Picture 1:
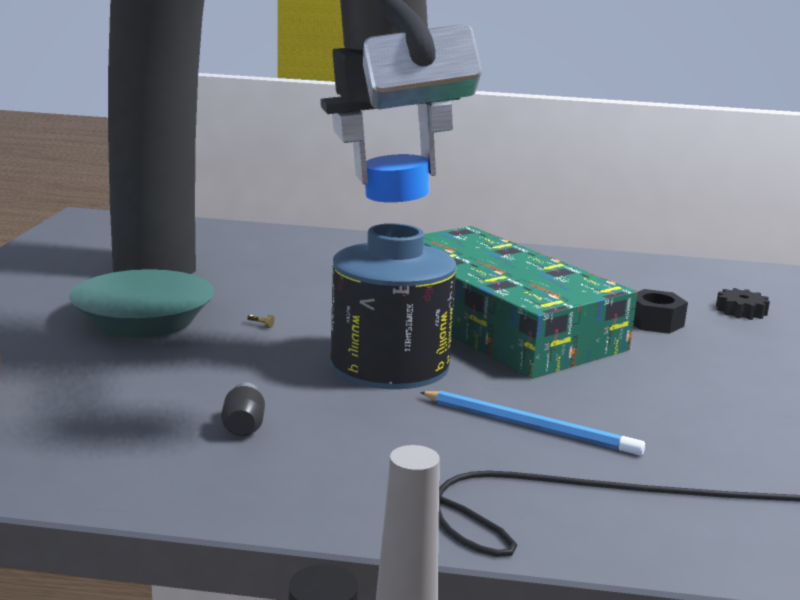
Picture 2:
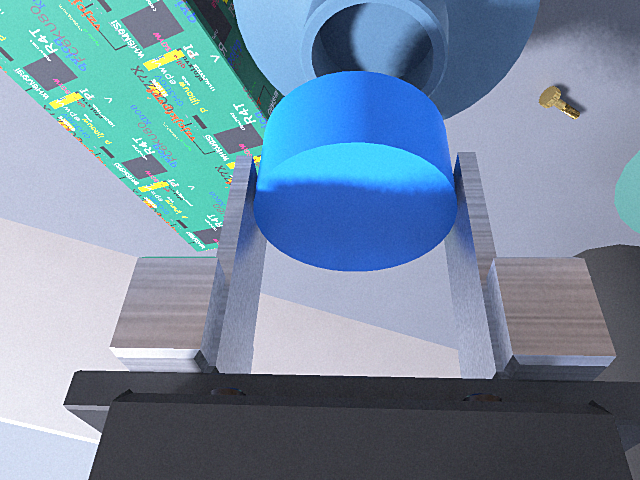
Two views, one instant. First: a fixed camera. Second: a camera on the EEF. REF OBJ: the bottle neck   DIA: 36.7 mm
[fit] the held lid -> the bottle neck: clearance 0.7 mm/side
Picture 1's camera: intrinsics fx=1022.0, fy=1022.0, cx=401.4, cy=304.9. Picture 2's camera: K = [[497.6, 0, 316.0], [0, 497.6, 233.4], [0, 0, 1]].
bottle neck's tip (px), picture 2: [371, 61]
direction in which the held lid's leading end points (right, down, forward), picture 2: [0.05, -0.80, 0.60]
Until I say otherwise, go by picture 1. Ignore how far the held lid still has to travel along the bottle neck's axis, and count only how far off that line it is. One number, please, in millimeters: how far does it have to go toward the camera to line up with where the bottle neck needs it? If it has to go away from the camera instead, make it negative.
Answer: +7.2 mm
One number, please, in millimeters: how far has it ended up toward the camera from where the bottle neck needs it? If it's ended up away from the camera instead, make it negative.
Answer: -7.2 mm
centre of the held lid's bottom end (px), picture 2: [354, 147]
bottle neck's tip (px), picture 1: [395, 230]
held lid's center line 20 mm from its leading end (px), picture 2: [353, 214]
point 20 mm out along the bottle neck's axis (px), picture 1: [397, 201]
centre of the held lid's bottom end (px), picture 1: [397, 193]
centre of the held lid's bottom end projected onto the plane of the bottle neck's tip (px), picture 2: [364, 85]
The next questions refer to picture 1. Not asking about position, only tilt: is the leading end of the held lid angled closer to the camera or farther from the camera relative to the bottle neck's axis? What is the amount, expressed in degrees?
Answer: farther, 1°
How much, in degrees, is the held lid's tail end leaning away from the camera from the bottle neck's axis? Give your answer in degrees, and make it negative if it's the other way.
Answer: -1
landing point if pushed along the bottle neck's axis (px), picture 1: [396, 227]
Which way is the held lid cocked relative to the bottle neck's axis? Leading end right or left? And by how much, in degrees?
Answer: right, 6°
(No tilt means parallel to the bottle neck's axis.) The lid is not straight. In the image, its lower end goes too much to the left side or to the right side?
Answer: right
